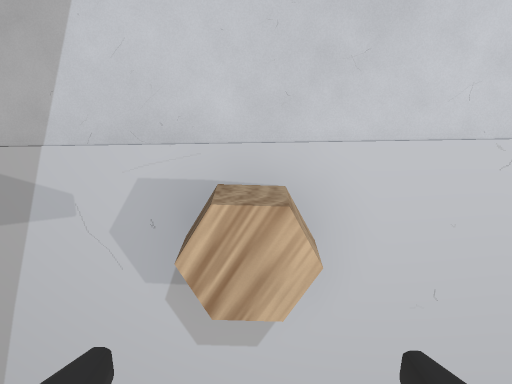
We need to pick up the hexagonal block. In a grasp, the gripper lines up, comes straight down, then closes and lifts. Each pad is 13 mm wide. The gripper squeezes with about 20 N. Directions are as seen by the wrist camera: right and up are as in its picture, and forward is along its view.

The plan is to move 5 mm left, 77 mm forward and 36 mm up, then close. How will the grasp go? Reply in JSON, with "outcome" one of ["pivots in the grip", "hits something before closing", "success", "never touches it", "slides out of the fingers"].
{"outcome": "slides out of the fingers"}

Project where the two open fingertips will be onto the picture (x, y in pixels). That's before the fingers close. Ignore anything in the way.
(158, 224) and (333, 225)

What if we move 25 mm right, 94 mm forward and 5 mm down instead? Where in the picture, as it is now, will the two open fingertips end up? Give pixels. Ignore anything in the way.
(221, 296) and (383, 298)
